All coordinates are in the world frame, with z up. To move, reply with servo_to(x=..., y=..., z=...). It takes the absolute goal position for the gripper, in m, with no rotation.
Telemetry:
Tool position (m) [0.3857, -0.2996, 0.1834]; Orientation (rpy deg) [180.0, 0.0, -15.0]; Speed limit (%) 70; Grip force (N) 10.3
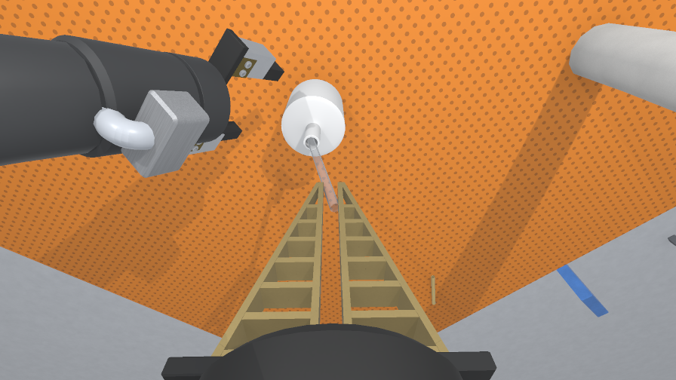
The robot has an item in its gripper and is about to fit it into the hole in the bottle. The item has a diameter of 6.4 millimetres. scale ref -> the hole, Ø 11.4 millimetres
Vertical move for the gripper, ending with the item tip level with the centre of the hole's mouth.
servo_to(x=0.3857, y=-0.2996, z=0.1779)
